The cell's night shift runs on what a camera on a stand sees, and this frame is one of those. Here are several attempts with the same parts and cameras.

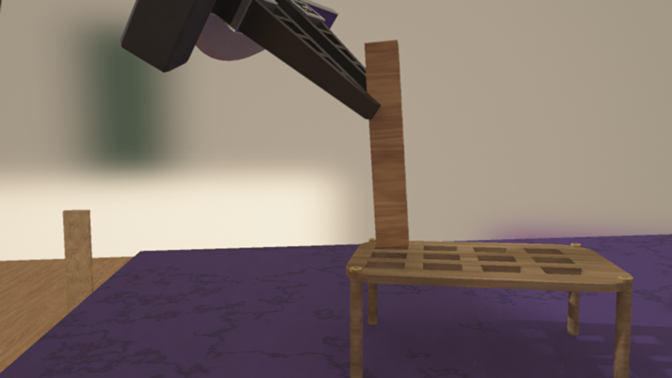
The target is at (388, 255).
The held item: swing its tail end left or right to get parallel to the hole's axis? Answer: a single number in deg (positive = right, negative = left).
3

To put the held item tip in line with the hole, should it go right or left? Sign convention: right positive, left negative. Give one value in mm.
-2

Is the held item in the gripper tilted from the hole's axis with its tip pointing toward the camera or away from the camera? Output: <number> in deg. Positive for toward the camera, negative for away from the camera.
0

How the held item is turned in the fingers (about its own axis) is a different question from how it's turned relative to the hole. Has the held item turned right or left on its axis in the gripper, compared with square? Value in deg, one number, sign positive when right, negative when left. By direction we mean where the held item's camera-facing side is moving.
25
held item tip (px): (393, 245)

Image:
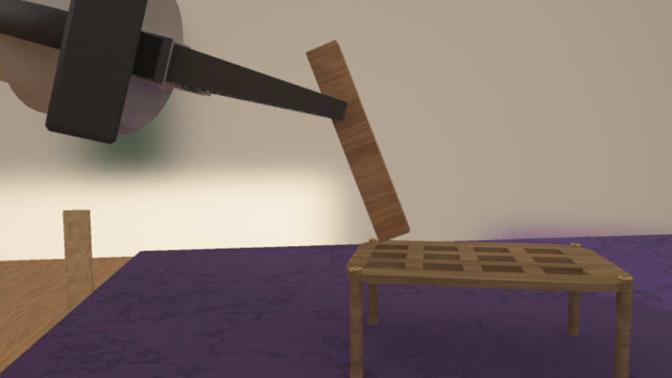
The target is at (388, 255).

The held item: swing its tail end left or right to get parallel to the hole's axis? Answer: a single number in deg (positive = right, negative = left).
21

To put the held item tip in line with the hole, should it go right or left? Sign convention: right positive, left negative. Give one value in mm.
-3

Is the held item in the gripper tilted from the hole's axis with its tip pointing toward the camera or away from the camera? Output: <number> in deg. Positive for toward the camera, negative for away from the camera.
1

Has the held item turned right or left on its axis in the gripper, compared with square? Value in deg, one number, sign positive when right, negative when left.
0
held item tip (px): (395, 235)

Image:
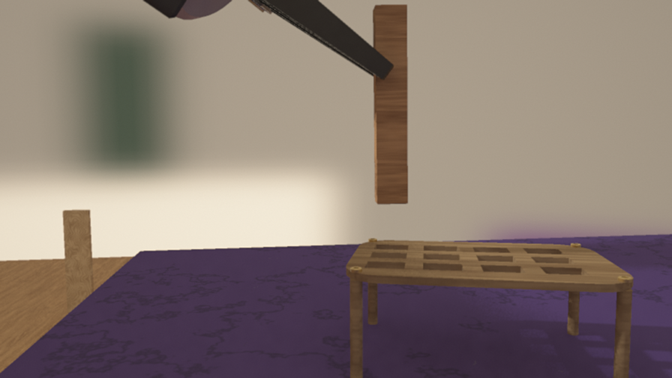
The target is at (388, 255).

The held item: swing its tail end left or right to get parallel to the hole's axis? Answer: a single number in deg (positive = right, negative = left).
1

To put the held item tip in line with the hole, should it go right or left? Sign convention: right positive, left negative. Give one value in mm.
-1

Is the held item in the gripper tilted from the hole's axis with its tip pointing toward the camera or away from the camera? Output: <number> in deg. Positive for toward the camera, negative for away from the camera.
-2

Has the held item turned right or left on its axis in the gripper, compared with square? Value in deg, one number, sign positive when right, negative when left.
11
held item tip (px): (391, 202)

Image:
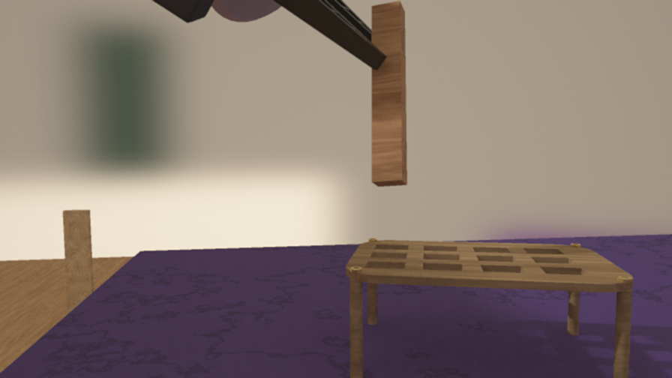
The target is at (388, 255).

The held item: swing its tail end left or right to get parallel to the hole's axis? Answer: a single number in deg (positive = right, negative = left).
1

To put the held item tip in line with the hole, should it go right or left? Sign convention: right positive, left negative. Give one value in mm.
0

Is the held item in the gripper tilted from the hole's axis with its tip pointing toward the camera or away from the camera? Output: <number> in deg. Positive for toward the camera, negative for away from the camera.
17

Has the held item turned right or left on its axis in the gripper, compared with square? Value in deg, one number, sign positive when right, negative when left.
12
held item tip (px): (389, 183)

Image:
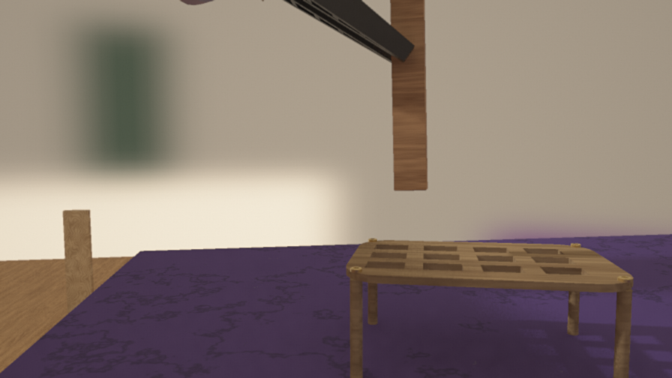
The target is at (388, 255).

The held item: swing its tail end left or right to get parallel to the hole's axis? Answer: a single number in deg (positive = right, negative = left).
1

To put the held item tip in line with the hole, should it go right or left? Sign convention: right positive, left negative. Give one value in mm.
-10

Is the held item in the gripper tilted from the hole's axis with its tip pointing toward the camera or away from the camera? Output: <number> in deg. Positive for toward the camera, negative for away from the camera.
1

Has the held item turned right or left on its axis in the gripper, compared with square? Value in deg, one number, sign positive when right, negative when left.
-8
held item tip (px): (411, 190)

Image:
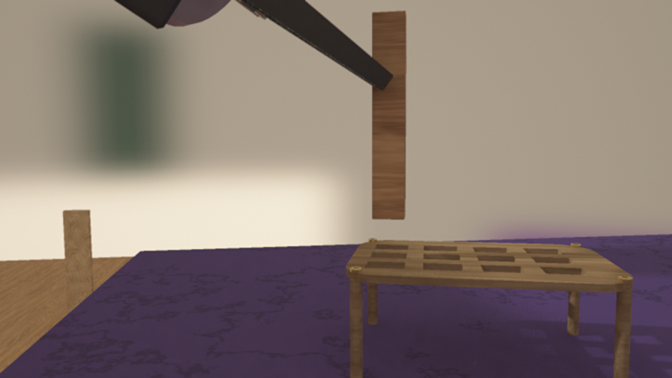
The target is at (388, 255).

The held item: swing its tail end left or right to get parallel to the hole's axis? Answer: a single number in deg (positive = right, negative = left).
0

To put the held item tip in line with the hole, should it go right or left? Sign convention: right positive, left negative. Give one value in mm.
0

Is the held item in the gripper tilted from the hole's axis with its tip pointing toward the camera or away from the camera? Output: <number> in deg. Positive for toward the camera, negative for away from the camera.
0

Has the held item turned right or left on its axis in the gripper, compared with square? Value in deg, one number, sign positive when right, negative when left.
0
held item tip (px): (388, 218)

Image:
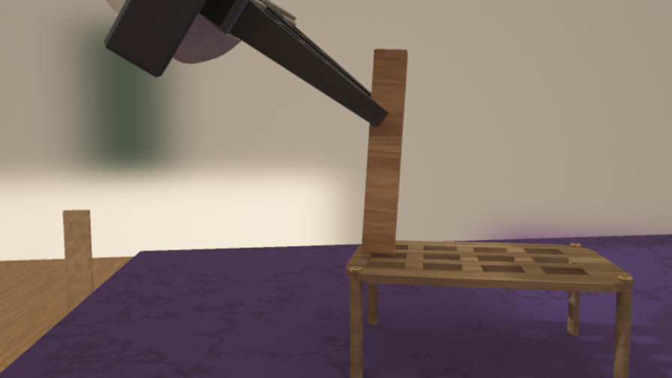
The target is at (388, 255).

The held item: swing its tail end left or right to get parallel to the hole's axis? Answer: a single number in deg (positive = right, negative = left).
-4

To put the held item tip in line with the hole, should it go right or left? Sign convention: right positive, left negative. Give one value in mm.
5

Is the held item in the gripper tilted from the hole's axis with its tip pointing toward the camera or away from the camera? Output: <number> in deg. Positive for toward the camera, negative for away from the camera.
2

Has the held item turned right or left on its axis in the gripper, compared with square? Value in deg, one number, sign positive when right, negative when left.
8
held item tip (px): (378, 251)

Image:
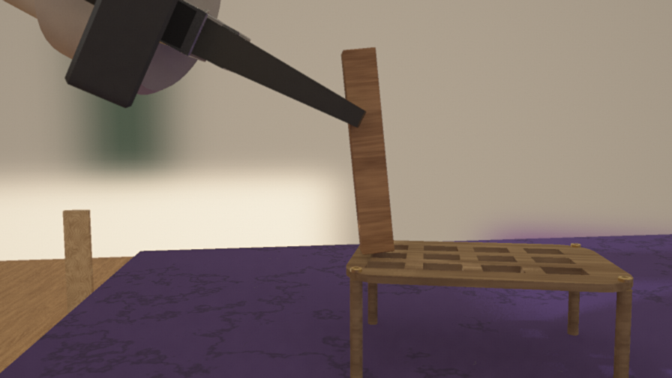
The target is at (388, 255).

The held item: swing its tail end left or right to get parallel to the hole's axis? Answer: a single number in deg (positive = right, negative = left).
5

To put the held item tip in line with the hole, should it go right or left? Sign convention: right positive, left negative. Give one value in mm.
5

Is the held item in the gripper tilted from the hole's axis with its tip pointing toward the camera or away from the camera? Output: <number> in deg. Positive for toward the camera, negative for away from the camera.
-1

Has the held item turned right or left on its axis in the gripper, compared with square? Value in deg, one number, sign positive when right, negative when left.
13
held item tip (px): (377, 250)
